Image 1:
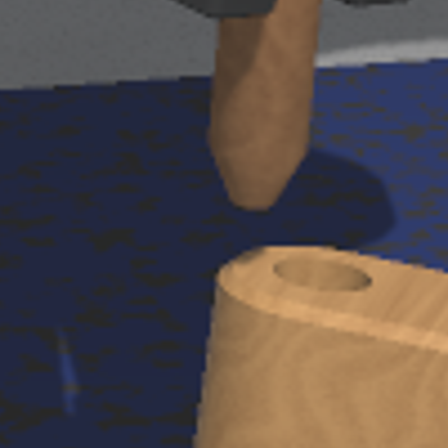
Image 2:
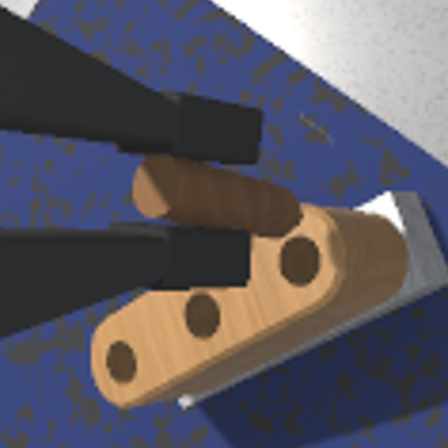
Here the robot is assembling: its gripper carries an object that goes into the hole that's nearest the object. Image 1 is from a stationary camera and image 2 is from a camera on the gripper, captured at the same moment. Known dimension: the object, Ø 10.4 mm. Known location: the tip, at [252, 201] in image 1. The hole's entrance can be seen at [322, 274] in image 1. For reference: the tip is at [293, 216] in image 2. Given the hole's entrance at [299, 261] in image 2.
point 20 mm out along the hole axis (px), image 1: [348, 94]
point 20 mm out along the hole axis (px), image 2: [243, 260]
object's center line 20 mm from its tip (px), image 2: [234, 202]
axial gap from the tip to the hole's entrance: 8.5 mm
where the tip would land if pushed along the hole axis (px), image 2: [315, 218]
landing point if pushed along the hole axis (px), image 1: [242, 277]
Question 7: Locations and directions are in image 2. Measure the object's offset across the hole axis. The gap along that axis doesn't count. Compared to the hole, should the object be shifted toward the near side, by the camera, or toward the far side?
Toward the far side, 3.5 mm.
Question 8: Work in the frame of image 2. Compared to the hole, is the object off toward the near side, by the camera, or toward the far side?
Toward the near side, 3.5 mm.
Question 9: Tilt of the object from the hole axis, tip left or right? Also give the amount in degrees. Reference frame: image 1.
3° right
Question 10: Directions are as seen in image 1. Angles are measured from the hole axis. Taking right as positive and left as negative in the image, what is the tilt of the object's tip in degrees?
3°
